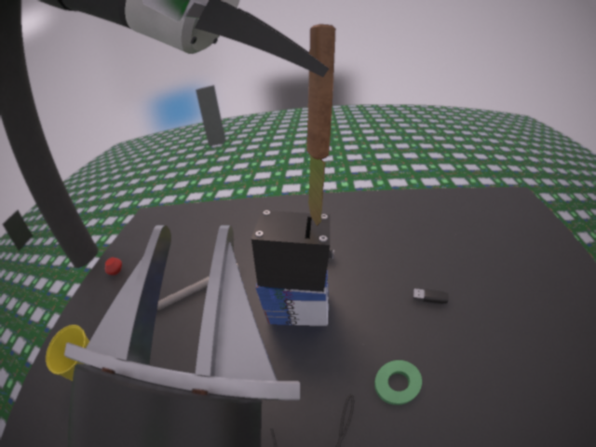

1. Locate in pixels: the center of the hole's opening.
(308, 227)
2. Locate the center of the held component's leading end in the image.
(313, 220)
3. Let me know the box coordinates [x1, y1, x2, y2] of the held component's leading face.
[310, 215, 317, 226]
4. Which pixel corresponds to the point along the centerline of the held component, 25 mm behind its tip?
(315, 193)
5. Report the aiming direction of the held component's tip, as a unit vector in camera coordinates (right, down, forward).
[-0.01, 0.80, 0.59]
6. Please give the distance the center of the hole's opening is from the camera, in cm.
21.5 cm
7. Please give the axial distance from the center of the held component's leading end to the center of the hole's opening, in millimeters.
6
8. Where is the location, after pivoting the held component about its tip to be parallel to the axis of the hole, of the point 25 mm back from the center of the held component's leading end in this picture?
(315, 193)
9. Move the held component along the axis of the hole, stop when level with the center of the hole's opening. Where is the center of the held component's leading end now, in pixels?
(313, 226)
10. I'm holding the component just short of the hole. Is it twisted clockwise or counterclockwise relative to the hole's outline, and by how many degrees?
Counterclockwise, 22 degrees.
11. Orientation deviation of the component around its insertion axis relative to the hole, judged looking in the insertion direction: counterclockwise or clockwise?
counterclockwise
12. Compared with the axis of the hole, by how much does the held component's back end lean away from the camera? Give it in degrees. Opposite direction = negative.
0
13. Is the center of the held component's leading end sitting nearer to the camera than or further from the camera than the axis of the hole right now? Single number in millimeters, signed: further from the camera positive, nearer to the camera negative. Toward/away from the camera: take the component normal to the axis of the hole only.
+1
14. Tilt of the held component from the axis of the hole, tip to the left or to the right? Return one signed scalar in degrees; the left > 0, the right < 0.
0
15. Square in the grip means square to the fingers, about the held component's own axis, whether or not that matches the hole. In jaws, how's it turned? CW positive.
-22°
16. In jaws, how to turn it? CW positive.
+22°
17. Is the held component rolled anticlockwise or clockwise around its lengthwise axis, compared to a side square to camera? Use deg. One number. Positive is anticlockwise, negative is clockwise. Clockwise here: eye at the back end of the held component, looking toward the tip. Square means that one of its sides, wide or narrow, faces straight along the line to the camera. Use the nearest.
+21
